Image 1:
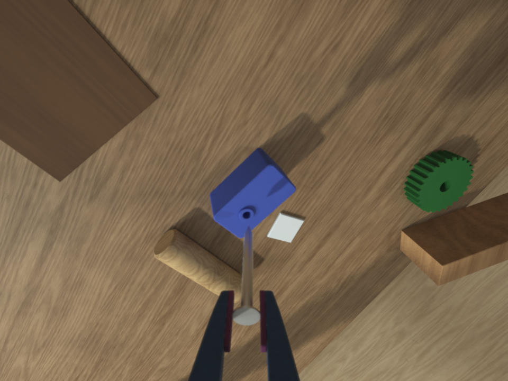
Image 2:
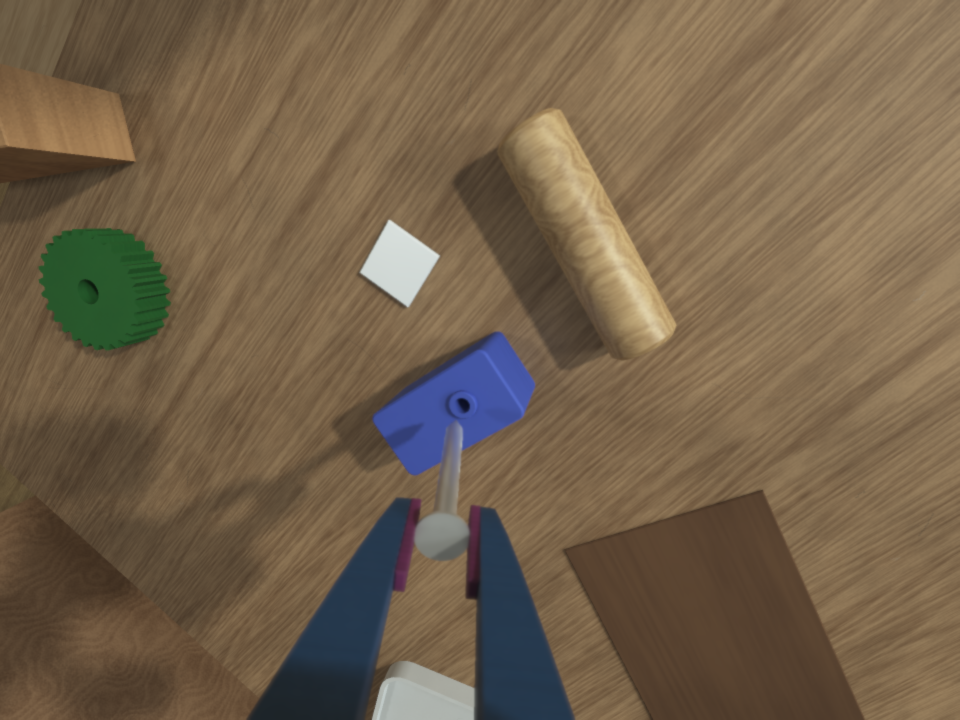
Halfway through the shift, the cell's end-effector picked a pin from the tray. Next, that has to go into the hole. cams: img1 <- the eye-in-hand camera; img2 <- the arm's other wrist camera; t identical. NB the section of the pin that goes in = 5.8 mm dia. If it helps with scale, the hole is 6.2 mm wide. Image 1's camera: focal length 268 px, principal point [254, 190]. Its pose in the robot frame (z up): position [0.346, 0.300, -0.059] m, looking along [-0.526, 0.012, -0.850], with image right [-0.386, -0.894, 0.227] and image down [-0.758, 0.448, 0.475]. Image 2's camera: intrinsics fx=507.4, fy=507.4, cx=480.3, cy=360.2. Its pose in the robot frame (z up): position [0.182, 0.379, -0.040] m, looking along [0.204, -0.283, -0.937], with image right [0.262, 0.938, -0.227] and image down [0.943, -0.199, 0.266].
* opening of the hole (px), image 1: [246, 215]
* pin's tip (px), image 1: [248, 226]
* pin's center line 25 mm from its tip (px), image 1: [248, 252]
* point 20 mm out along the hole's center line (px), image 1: [253, 232]
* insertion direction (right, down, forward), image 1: [-0.23, -0.47, 0.85]
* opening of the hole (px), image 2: [462, 405]
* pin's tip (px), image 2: [455, 420]
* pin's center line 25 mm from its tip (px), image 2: [451, 453]
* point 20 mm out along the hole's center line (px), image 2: [446, 426]
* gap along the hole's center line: 13.6 mm
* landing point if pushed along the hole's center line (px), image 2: [465, 407]
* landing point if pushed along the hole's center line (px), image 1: [244, 215]
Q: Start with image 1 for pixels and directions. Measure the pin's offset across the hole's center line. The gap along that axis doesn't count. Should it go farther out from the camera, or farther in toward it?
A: Farther out from the camera, 0.7 mm.
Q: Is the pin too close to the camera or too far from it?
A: Too close
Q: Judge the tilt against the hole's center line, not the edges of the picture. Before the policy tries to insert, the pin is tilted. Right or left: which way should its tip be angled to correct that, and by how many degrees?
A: Left, 13 degrees
